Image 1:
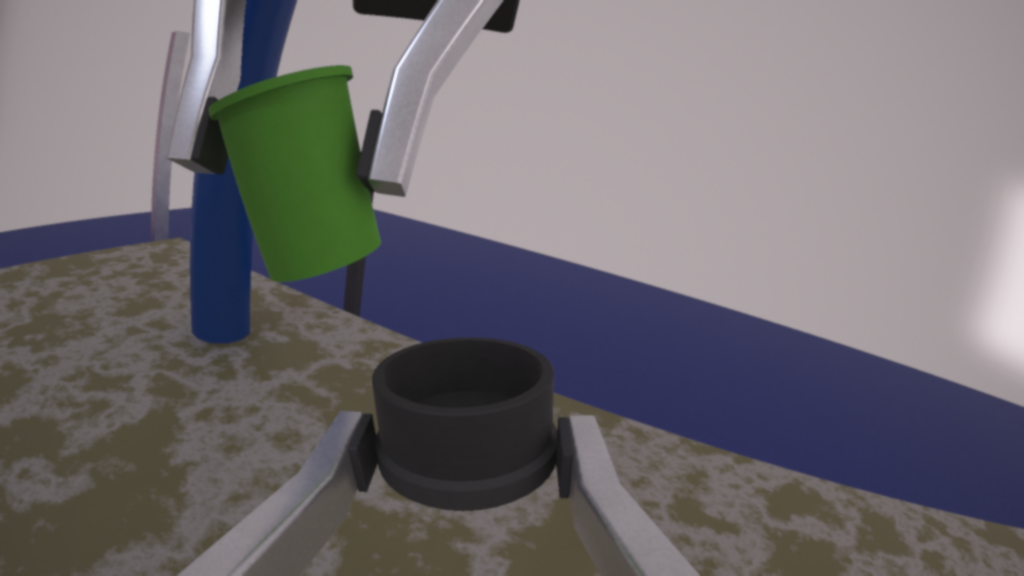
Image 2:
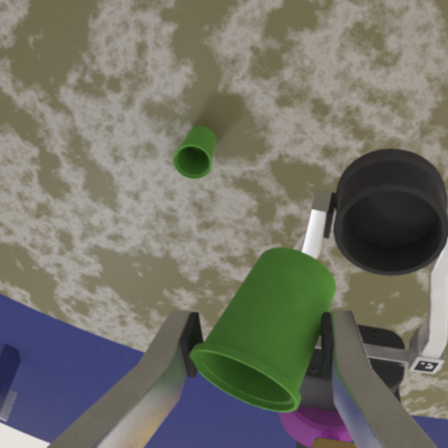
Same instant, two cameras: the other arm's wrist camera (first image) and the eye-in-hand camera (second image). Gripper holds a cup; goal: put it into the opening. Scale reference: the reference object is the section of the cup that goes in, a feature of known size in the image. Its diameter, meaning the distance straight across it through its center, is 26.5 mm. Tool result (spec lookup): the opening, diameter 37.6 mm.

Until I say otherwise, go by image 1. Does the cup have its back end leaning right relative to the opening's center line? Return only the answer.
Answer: No
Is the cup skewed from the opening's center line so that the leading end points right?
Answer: Yes
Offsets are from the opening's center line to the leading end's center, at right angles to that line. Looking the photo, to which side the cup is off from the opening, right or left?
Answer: Left
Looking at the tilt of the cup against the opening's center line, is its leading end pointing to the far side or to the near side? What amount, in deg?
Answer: 4 deg to the far side
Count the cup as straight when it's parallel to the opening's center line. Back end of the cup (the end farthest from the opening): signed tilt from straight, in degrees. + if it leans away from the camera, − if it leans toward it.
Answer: -4°
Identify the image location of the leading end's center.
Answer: [325, 257]
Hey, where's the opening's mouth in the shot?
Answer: [462, 368]
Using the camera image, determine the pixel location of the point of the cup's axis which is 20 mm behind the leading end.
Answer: [300, 171]
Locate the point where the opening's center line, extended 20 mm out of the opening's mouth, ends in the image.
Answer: [459, 286]
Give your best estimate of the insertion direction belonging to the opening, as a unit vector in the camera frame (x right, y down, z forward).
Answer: [0.00, 0.96, 0.27]
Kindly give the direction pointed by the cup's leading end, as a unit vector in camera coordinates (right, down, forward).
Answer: [0.18, 0.91, 0.38]
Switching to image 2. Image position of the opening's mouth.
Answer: [391, 234]
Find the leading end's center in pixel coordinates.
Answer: [296, 277]
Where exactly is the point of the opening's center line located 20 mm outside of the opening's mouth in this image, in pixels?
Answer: [391, 272]
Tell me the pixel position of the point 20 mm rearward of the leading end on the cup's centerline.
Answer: [270, 328]
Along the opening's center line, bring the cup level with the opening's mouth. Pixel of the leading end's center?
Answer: [310, 225]
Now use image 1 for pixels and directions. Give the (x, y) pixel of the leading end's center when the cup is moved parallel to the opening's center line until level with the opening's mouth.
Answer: [338, 370]
